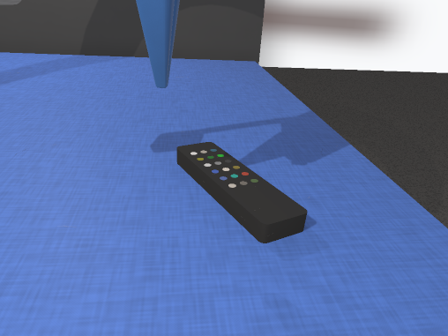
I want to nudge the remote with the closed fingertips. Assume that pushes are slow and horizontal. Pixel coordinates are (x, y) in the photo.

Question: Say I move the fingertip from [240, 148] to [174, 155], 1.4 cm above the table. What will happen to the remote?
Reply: It slides, and turns counterclockwise by about 30° (seen from above).
